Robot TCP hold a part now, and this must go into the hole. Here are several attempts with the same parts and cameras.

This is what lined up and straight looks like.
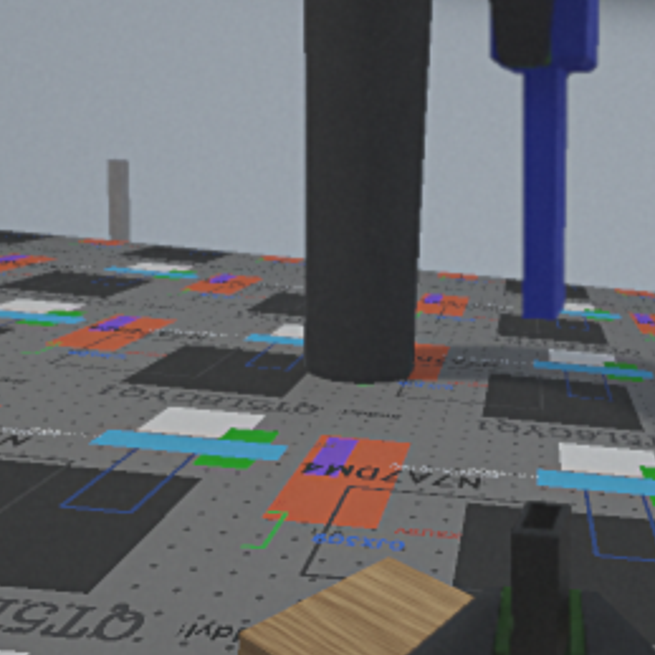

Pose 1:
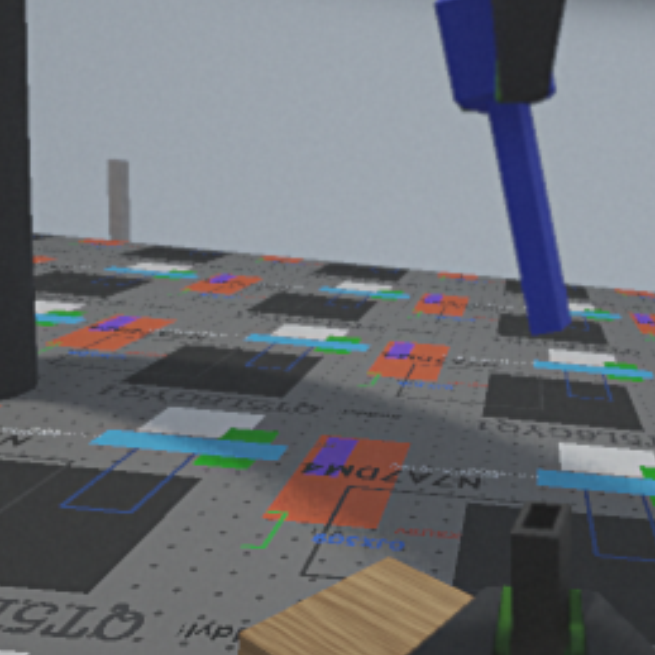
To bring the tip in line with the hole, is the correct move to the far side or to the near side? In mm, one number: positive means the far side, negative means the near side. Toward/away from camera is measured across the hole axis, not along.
-4
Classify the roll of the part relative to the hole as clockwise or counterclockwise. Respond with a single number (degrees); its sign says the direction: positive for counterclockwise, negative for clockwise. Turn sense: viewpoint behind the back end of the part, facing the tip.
-1
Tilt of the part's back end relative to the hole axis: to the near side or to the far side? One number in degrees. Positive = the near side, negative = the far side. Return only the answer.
-4
